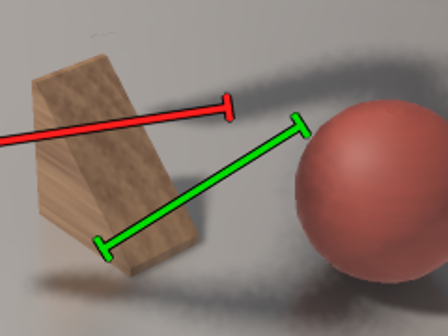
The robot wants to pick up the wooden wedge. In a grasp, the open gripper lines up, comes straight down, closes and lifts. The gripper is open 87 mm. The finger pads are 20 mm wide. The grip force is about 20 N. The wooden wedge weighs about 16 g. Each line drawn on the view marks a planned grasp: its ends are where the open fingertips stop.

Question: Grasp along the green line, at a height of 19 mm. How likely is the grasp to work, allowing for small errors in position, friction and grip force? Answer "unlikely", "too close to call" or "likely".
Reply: unlikely
